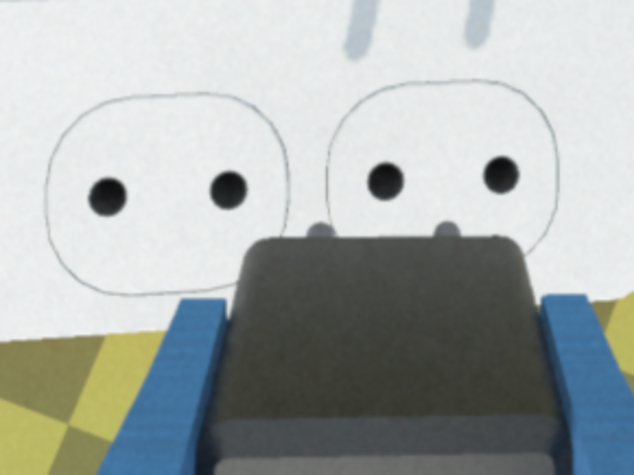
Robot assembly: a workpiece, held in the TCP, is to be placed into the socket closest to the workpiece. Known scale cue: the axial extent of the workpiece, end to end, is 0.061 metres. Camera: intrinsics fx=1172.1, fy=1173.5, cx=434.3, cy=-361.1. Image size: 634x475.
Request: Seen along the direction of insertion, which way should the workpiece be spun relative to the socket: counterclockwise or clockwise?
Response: It should be spun counterclockwise.

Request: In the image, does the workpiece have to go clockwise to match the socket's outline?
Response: No.

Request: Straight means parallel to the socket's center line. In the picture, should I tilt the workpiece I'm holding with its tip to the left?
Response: Yes

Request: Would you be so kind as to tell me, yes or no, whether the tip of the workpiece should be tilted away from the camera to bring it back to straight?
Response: Yes

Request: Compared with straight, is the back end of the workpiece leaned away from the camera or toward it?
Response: Away from the camera

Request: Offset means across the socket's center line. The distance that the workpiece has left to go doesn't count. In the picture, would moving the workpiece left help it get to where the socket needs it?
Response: No

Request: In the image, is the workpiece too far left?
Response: Yes

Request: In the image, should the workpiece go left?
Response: No
